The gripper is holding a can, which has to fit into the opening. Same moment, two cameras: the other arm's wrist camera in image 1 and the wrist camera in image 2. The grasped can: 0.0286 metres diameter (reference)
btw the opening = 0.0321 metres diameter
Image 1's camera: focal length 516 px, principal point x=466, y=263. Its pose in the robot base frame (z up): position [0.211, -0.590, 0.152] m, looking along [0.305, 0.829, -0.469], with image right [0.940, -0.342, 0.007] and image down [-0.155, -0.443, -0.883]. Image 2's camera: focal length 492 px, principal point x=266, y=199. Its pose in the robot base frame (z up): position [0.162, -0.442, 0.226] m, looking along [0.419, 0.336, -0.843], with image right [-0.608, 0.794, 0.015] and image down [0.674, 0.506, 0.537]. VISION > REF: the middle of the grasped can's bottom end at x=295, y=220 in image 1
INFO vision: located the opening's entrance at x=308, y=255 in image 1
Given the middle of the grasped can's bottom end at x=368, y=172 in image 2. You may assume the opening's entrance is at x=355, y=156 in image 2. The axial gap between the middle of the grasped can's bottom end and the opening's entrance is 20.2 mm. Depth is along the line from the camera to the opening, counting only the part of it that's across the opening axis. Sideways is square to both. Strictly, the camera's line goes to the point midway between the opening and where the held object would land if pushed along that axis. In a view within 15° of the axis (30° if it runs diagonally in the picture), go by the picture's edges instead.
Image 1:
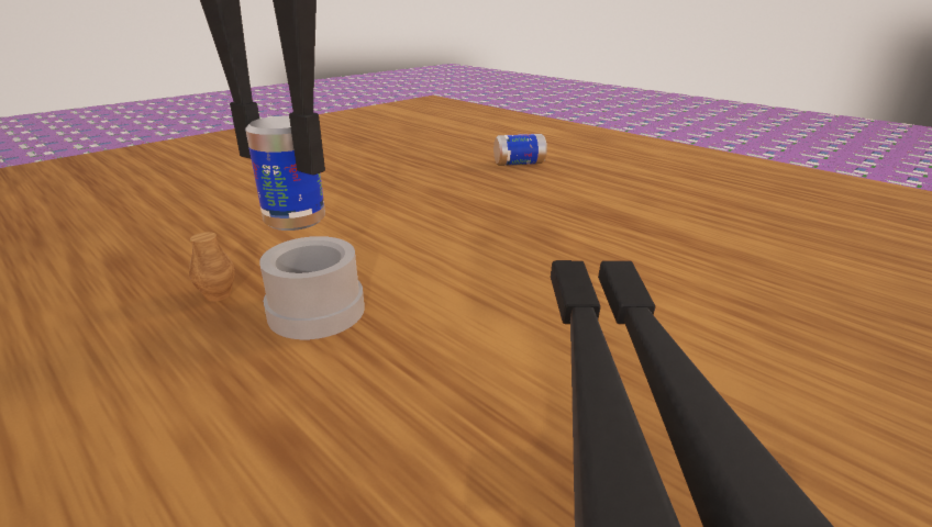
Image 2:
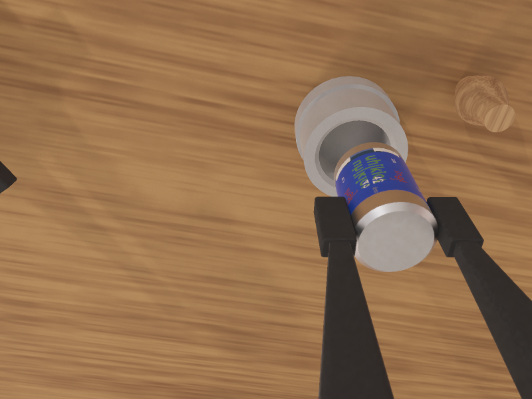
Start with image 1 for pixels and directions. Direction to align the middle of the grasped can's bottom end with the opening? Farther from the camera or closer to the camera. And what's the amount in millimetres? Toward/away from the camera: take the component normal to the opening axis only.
farther, 0.8 mm
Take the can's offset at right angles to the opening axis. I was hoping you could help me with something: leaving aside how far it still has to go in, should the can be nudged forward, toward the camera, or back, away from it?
back
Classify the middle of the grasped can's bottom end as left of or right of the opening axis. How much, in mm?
left, 3.4 mm
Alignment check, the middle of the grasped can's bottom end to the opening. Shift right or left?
right
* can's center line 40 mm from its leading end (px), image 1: x=281, y=136
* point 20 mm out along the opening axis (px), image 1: x=302, y=218
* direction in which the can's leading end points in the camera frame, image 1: [-0.01, 0.88, 0.47]
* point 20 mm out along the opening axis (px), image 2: x=363, y=178
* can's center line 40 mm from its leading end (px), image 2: x=391, y=230
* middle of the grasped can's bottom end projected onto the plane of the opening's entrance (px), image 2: x=359, y=149
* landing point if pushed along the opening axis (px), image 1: x=301, y=257
